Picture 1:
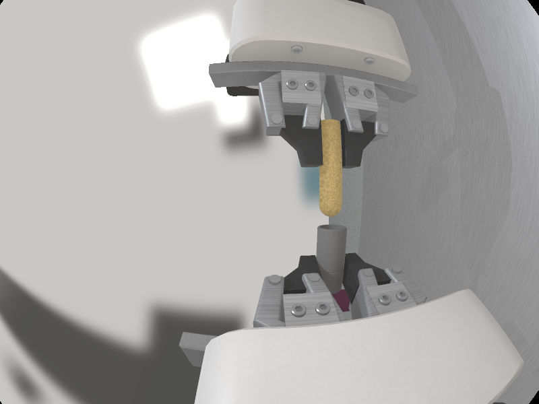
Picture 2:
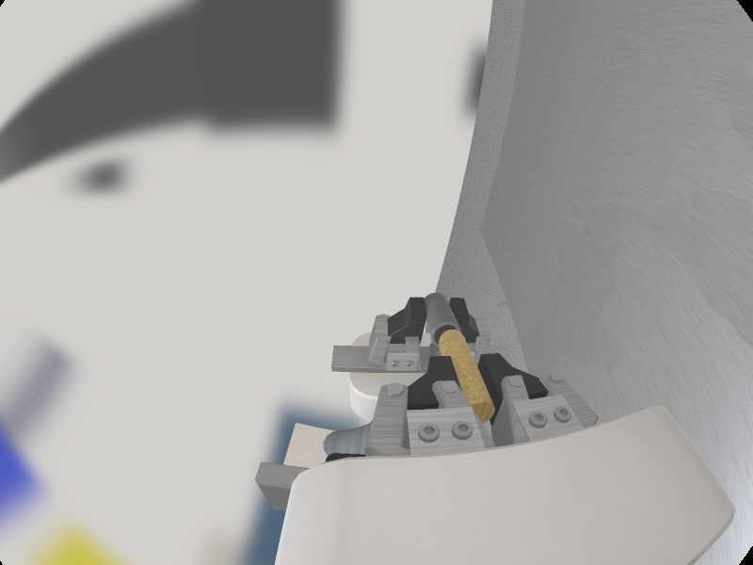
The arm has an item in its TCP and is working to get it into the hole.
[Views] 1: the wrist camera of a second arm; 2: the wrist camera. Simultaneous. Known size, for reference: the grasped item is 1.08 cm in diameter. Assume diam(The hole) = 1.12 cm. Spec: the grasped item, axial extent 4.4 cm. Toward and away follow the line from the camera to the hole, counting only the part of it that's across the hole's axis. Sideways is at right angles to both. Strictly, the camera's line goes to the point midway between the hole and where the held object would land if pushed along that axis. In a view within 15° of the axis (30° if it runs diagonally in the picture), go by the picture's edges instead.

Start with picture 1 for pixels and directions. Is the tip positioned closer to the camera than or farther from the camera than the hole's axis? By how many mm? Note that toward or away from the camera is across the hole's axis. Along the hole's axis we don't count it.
2.8 mm farther
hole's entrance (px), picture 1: (332, 227)
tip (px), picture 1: (330, 216)
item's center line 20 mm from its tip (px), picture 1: (330, 173)
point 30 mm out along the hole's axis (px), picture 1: (332, 160)
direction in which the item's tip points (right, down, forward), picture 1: [0.00, 1.00, 0.08]
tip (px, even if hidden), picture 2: (449, 335)
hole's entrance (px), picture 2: (446, 335)
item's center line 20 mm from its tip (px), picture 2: (460, 365)
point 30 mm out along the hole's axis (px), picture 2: (462, 381)
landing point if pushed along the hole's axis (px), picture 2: (447, 330)
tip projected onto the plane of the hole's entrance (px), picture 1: (329, 225)
